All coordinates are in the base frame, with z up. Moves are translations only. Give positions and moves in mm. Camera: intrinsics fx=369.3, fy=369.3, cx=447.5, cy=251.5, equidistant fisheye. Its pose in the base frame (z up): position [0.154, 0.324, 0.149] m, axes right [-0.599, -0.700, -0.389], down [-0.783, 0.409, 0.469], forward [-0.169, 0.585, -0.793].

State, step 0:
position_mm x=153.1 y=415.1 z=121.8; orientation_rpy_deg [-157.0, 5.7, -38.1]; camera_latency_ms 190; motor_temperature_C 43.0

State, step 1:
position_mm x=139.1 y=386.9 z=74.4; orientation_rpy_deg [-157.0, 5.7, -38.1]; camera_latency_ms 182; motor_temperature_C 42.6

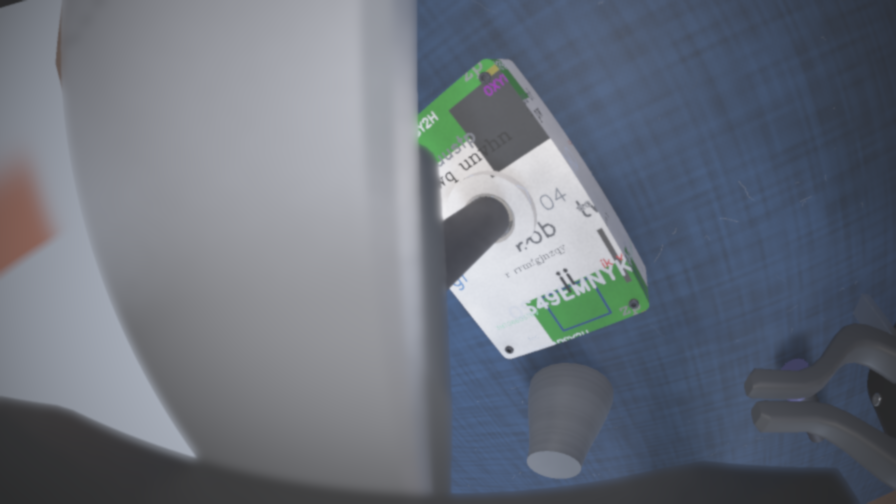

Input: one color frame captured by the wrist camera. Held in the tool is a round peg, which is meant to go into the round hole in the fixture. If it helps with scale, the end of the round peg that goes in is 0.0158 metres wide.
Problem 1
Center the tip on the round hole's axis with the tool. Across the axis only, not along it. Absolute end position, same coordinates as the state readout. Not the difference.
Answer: x=138.2 y=388.9 z=74.4
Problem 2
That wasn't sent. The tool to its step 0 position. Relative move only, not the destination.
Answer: x=14.0 y=28.2 z=47.4
